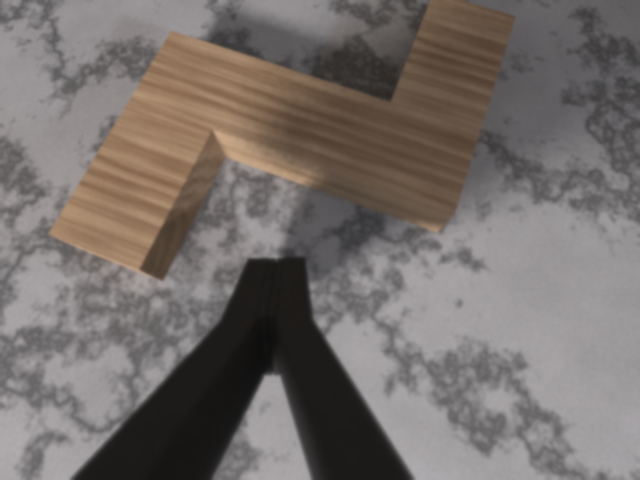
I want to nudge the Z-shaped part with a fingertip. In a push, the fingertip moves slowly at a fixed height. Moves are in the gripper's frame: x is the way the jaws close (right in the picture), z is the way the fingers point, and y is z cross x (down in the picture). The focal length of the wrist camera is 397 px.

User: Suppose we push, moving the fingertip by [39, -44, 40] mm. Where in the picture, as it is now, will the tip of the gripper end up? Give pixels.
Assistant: [404, 91]

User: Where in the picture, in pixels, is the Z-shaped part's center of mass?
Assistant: [303, 131]

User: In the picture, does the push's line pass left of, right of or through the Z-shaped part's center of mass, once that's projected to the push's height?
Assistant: Right of it

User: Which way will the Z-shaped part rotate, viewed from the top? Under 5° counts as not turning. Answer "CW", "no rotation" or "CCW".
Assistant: CCW
